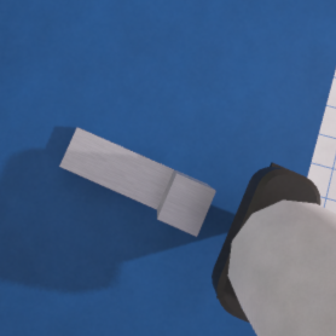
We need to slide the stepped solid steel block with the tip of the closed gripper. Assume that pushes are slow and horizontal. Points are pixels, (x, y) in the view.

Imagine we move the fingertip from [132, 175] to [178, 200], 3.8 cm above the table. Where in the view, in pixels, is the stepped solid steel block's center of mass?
[161, 188]

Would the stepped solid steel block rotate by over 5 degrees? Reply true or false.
false
